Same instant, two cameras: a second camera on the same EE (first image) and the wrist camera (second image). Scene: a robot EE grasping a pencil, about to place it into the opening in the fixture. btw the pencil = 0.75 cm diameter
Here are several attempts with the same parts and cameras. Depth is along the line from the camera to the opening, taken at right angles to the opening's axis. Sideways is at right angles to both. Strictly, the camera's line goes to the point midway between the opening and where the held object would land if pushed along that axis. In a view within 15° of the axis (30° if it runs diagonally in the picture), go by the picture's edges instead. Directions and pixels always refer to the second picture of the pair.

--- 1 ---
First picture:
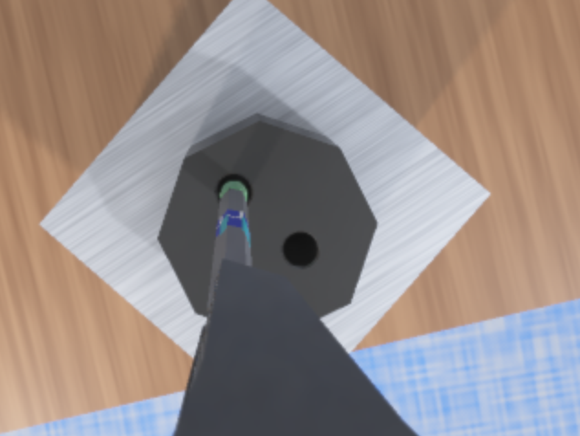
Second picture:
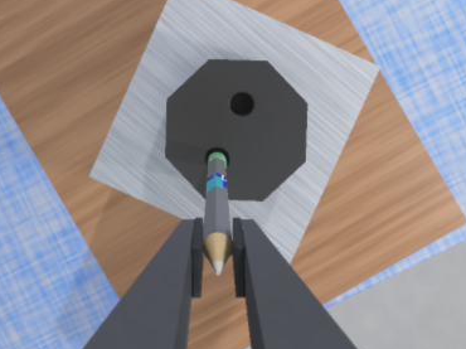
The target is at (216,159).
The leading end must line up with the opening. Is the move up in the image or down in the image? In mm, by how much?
0.0 mm
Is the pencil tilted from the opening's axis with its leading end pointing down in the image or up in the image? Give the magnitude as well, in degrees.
0°
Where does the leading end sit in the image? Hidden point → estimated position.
(216,160)
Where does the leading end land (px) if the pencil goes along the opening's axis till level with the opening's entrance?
(216,159)
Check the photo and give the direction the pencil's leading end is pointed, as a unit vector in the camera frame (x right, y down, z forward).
[0.02, -0.02, 1.00]
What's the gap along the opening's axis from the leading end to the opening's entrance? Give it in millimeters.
Unclear from this far: roughly 0 to 9 mm. A closer look would help.

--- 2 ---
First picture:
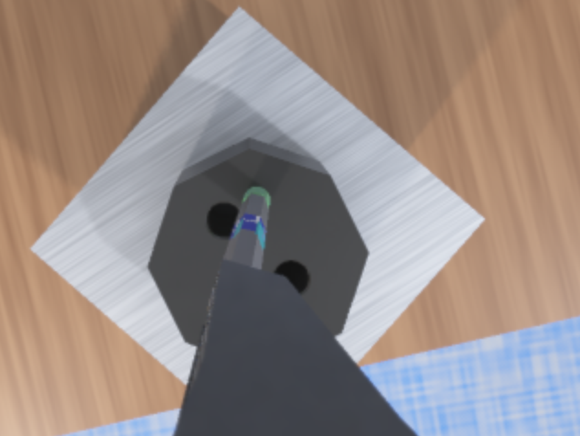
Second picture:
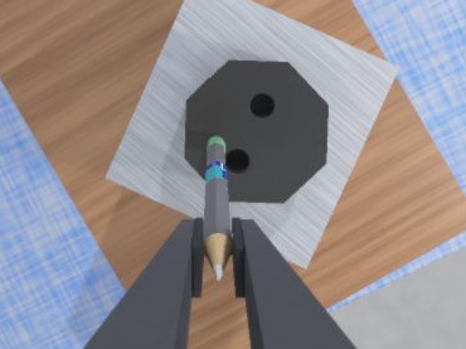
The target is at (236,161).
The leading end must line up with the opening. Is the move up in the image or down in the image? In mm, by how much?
down, 7.3 mm
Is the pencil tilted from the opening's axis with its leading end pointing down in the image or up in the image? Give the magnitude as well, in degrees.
up, 4°
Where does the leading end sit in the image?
(216,144)
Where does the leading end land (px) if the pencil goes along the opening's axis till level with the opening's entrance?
(216,144)
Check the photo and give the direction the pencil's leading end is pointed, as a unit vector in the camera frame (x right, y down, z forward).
[0.02, -0.09, 1.00]
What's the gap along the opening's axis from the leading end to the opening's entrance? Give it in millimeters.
0.3 mm

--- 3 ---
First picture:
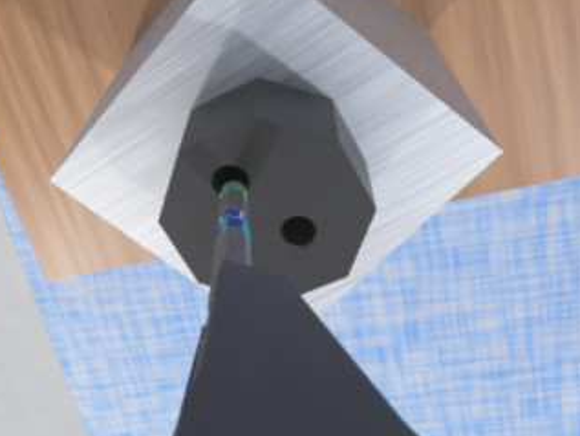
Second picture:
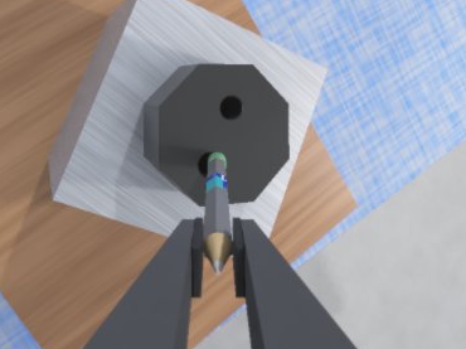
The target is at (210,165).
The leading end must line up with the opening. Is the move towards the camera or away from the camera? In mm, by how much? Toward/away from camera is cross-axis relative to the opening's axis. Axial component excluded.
towards, 1.6 mm
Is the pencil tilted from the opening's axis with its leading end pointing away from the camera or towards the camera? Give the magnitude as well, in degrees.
away, 18°
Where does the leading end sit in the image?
(216,160)
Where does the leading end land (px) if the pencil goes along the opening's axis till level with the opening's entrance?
(216,160)
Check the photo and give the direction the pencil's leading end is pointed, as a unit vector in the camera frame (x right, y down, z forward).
[0.02, -0.02, 1.00]
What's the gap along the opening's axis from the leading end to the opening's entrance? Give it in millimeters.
1.1 mm

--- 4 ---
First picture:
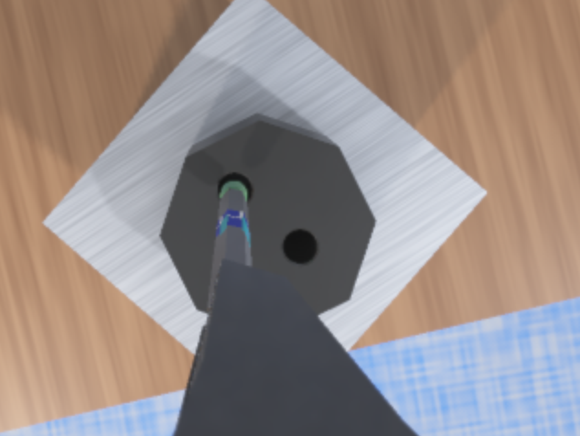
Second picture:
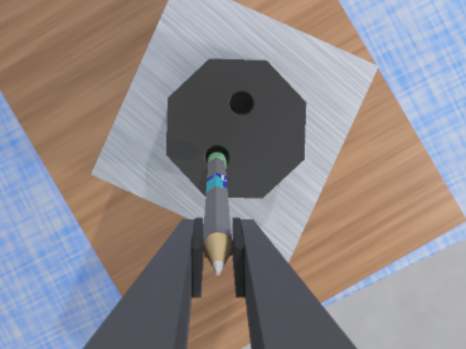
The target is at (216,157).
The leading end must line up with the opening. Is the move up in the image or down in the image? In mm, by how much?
up, 0.3 mm
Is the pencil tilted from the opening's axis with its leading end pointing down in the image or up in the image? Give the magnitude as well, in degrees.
0°
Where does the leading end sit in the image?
(216,160)
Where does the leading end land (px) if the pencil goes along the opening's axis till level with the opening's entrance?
(216,158)
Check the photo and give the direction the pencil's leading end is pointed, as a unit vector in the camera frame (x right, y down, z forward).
[0.02, -0.02, 1.00]
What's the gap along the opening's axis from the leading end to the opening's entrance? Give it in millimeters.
Unclear from this far: roughly 0 to 13 mm. A closer look would help.

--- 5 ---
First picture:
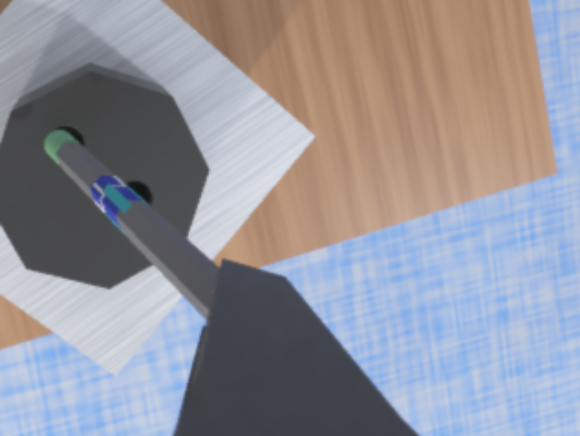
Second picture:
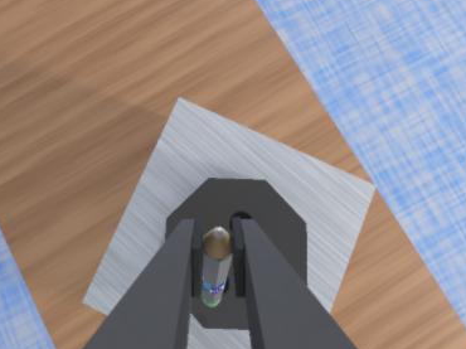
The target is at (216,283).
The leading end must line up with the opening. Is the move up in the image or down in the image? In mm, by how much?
up, 2.5 mm
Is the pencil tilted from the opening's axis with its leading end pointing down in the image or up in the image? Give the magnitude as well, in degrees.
down, 19°
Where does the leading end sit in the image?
(211,296)
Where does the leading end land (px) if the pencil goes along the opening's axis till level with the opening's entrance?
(211,290)
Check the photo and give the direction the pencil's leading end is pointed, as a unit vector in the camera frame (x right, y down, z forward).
[-0.01, 0.52, 0.85]
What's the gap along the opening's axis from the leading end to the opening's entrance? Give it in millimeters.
Unclear from this far: roughly 0 to 18 mm. A closer look would help.
